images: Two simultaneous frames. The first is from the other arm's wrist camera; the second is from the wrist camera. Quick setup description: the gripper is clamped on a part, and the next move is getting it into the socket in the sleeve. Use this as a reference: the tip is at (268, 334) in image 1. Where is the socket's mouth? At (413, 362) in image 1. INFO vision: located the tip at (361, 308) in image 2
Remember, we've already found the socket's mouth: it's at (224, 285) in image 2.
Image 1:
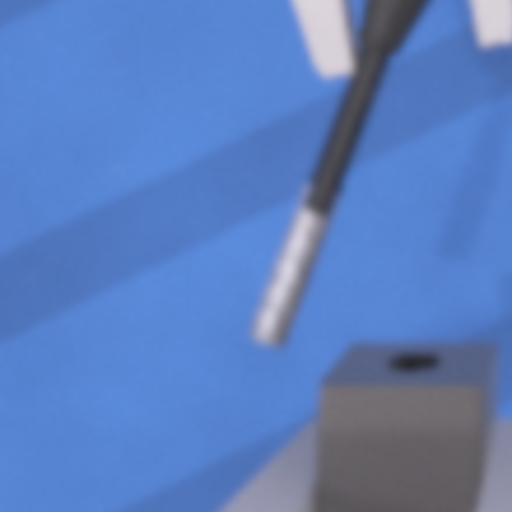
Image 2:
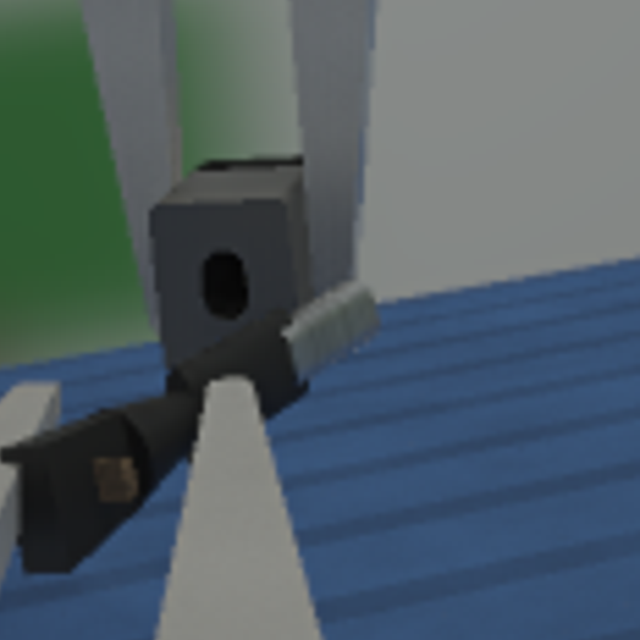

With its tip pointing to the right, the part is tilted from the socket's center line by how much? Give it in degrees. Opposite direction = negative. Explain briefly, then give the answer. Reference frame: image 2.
Tip at (361, 308)
50 mm back along its center line: (106, 465)
If it were straight, that would be at (266, 485)
The difference has a component of 170.4 px to the left
At about 9.95 px/mm, that's 170.4 / 9.95 = 17.1 mm
Its back end leans asin(17.1 / 50) = 20° that way, so its tip points to the right
Answer: 20

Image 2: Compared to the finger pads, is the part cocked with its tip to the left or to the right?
Right

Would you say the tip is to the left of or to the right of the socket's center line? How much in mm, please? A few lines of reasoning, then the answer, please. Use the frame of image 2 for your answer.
Tip at (361, 308), socket at (224, 285)
Gap along the axis ≈ 2.6 mm
Pushed straight in, it lands at (364, 302)
Its miss has a component of 140.8 px to the right
Scale that way ≈ 7.57 px/mm
Offset = 140.8 / 7.57 = 18.6 mm
Answer: 18.6 mm right

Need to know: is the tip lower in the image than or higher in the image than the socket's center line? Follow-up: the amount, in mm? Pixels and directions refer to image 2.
0.7 mm lower

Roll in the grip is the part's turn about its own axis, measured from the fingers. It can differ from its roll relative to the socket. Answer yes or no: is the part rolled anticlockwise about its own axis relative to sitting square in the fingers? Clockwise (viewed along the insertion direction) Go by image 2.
Yes

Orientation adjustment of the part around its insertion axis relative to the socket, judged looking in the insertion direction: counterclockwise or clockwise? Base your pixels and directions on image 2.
clockwise

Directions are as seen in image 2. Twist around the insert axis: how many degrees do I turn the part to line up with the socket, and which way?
11°, clockwise
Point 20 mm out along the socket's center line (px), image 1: (417, 192)
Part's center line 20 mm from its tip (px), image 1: (327, 178)
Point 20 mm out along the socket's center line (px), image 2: (179, 340)
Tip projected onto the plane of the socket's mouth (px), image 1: (267, 356)
